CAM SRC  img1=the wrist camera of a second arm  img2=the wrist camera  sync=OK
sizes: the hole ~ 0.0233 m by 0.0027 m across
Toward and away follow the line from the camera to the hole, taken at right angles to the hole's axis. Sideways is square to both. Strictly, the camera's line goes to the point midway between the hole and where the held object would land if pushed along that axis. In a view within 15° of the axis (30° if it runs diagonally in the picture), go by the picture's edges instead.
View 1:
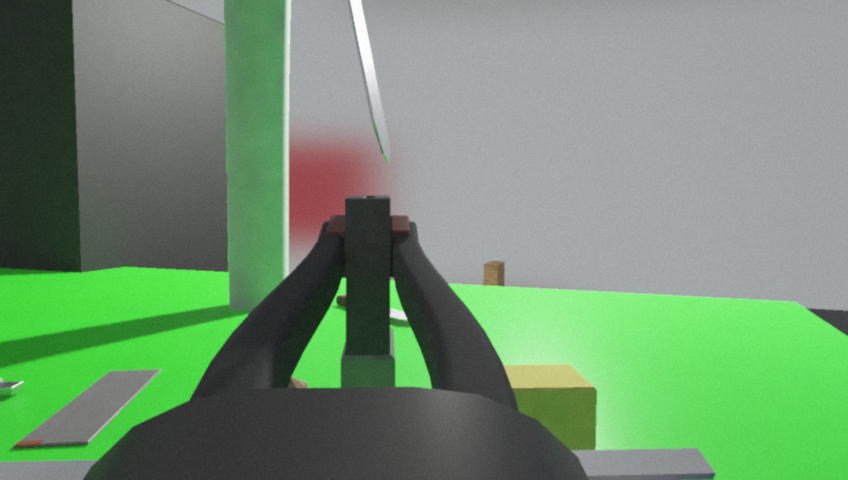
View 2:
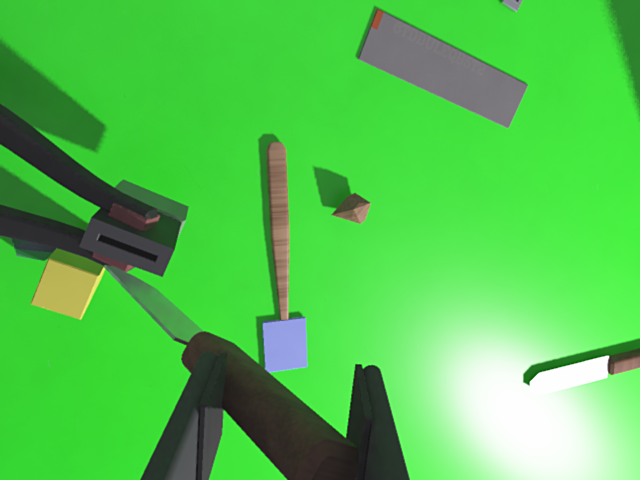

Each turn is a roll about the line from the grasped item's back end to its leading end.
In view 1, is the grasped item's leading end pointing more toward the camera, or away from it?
Toward

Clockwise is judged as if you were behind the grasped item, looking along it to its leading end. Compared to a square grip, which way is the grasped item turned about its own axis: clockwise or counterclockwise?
Clockwise
